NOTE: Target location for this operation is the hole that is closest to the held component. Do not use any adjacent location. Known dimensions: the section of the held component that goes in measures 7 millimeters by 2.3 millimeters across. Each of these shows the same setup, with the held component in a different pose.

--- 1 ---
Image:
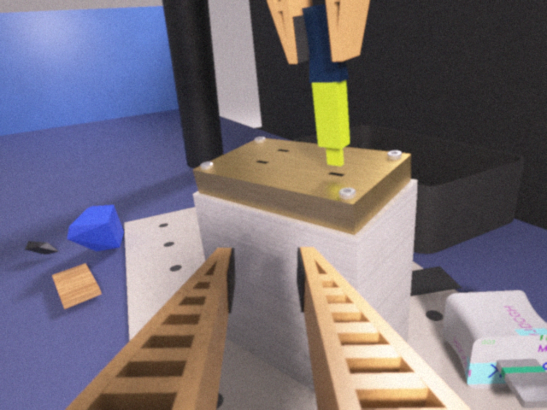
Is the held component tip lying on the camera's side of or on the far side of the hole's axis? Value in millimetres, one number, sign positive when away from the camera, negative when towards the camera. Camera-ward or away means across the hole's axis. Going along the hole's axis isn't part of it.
0
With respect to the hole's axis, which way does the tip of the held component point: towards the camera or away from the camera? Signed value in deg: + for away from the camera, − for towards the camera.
0
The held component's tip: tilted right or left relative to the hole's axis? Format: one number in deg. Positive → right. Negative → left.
0
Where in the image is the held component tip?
(335, 164)
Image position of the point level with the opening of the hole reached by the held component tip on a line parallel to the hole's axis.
(336, 174)
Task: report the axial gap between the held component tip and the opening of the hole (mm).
5 mm

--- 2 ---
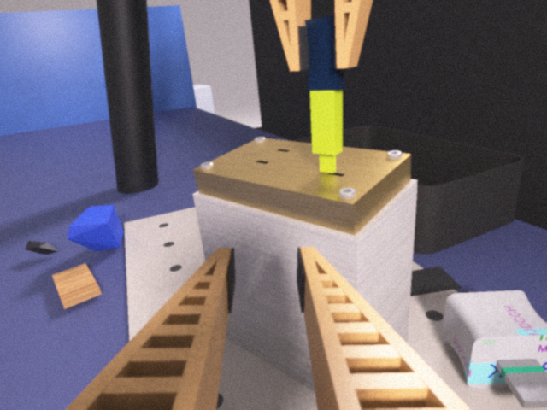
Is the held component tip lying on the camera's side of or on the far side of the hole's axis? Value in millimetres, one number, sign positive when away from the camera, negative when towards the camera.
3
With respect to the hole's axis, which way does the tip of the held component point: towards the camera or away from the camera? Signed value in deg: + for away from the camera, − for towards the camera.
-6
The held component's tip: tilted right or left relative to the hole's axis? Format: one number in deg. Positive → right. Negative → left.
-4
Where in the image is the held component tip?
(327, 171)
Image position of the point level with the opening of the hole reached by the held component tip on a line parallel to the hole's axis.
(327, 172)
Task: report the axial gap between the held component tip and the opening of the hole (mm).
0 mm

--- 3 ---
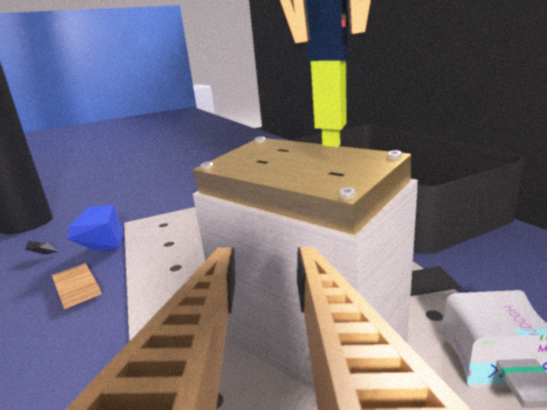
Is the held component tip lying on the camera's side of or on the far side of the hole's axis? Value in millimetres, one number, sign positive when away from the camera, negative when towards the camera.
1
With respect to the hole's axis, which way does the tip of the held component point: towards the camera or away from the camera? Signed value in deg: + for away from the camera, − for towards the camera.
6
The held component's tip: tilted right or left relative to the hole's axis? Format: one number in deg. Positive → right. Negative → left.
-2
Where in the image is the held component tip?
(331, 145)
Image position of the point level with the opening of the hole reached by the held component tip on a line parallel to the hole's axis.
(333, 173)
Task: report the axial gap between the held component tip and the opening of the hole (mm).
13 mm

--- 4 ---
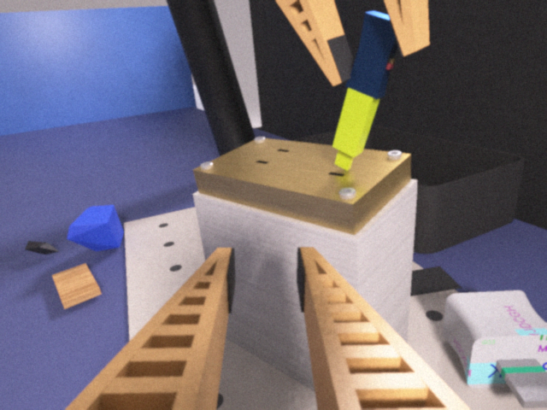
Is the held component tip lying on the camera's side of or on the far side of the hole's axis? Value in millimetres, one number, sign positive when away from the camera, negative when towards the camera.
5
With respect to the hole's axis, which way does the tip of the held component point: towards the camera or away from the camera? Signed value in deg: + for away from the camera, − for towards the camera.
10
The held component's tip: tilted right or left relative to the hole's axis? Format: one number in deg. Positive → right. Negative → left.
-18
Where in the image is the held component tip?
(342, 166)
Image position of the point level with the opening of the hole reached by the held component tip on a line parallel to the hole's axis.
(342, 169)
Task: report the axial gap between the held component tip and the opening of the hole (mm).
1 mm

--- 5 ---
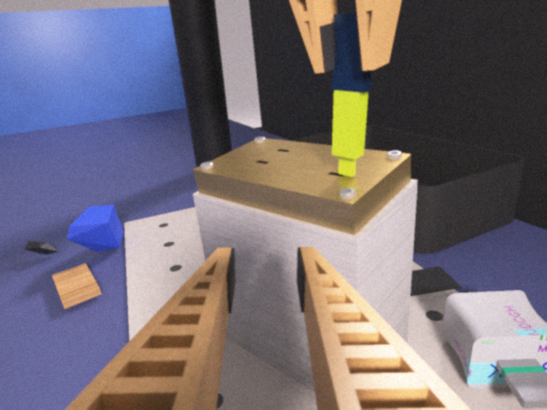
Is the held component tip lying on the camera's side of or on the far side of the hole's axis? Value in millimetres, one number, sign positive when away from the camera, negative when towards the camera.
-2
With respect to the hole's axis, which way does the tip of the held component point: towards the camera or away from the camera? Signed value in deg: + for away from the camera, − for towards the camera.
-2
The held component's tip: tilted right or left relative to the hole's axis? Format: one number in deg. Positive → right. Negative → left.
-6
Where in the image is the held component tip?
(346, 174)
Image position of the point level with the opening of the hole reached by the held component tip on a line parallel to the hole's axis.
(346, 175)
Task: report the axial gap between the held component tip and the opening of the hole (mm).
0 mm

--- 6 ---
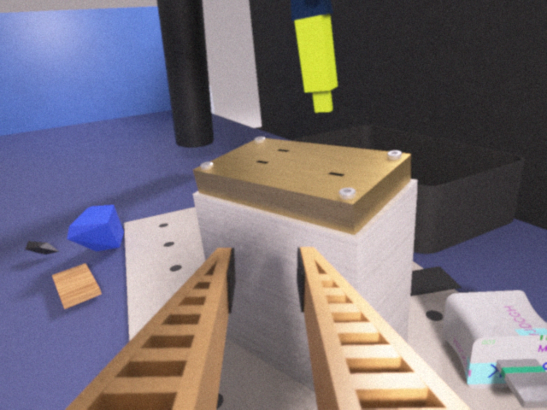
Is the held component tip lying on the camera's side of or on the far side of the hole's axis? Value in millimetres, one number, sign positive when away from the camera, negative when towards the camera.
2
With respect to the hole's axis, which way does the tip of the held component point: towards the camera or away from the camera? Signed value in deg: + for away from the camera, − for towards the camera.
-1
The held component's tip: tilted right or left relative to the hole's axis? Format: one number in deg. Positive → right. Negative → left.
2
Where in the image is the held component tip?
(323, 111)
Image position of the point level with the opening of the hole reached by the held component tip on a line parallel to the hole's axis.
(329, 173)
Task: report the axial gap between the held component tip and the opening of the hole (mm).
28 mm
